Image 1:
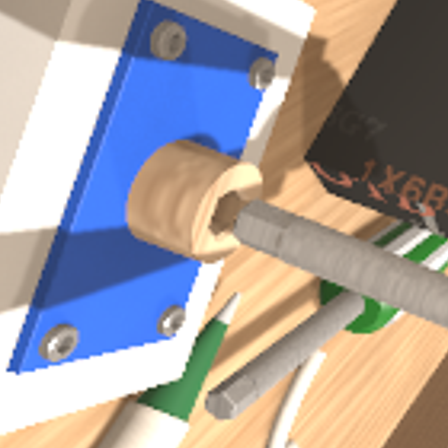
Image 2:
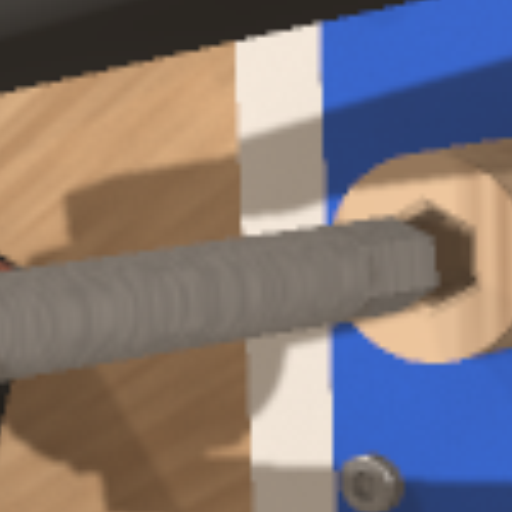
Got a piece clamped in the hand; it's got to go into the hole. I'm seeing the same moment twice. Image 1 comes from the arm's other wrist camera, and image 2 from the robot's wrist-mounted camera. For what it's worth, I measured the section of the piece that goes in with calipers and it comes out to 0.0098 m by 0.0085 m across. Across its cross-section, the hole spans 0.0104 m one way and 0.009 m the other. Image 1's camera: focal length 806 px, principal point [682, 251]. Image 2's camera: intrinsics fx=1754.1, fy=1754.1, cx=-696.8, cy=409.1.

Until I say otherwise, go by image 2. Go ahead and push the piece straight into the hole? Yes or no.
No. Twist the piece 5.9° clockwise, as seen from its back end. Then guide it straight in.
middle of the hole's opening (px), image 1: [229, 213]
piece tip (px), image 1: [245, 219]
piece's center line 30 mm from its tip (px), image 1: [388, 277]
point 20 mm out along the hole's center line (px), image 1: [325, 250]
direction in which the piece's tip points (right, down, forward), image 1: [-0.92, -0.38, -0.04]
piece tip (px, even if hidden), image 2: [399, 263]
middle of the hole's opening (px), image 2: [424, 259]
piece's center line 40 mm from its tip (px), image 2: [87, 312]
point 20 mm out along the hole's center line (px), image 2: [279, 288]
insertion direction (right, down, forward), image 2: [0.92, -0.17, 0.35]
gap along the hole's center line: 3.3 mm
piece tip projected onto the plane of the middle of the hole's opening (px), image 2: [422, 259]
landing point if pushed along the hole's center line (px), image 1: [229, 213]
